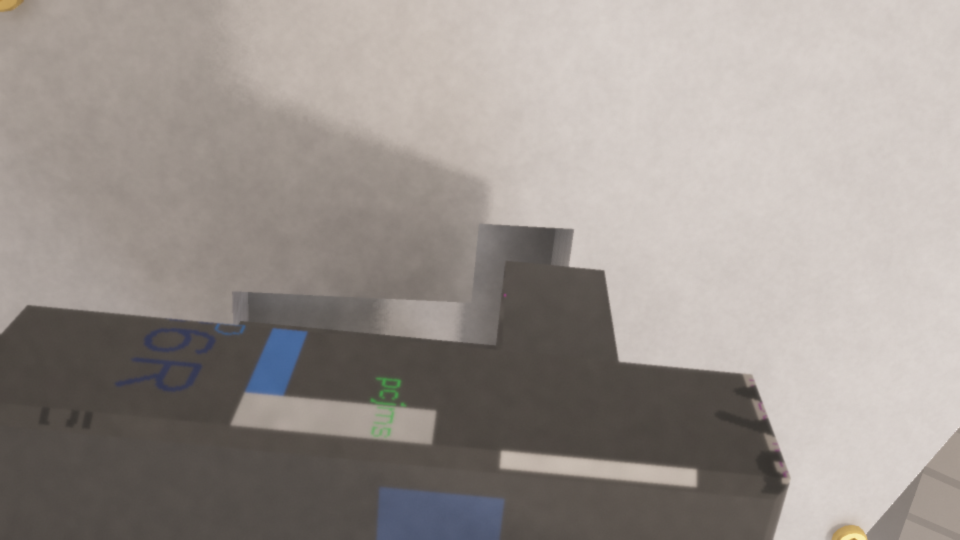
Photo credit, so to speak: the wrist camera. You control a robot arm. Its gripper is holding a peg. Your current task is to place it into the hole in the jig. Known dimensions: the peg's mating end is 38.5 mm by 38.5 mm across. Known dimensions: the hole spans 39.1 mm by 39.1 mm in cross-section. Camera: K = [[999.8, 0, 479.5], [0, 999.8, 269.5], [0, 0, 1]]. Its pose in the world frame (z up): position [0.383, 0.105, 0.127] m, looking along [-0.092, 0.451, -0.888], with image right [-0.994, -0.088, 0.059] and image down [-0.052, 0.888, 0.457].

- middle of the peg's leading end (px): x=412, y=398
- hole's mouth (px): x=396, y=364
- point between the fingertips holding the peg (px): x=375, y=507
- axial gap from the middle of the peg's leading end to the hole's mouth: 8.9 mm
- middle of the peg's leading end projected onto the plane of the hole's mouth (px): x=412, y=356
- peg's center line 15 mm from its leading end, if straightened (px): x=411, y=483
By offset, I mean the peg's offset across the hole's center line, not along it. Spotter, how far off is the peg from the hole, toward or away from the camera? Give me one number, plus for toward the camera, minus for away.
+1.1 mm
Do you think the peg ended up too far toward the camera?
Yes
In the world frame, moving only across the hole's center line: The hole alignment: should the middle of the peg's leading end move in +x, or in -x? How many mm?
1.9 mm +x
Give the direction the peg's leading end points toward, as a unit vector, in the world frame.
[-0.10, -0.01, -1.00]
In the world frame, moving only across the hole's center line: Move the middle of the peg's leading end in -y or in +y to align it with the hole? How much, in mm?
1.2 mm +y
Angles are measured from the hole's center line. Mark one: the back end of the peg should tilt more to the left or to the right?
right
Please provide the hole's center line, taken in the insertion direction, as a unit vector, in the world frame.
[0.00, 0.00, -1.00]
